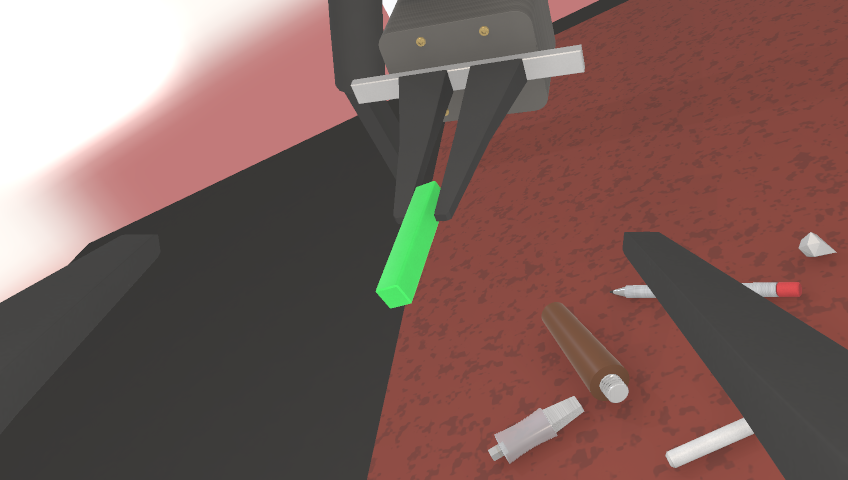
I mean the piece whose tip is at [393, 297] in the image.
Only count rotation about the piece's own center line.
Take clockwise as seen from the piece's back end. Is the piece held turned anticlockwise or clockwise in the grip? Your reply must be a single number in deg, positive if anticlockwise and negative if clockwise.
-16.4
